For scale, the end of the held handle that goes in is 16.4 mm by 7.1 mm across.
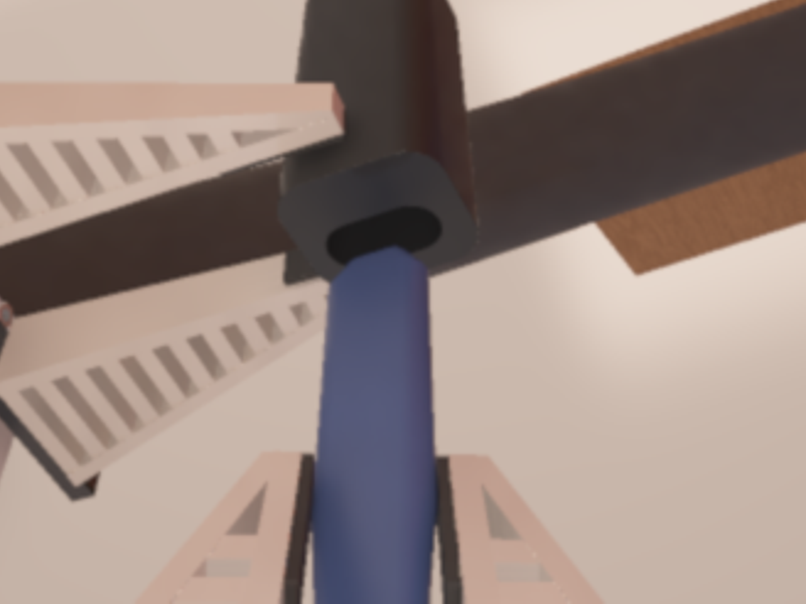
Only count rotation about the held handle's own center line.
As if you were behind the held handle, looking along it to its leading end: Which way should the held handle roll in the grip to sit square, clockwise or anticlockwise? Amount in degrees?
25° clockwise
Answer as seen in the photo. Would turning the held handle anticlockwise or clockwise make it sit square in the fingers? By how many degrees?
25° clockwise
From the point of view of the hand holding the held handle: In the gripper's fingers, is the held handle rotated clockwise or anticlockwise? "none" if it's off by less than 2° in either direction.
Anticlockwise
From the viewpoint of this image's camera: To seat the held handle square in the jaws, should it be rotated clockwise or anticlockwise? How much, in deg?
25° clockwise
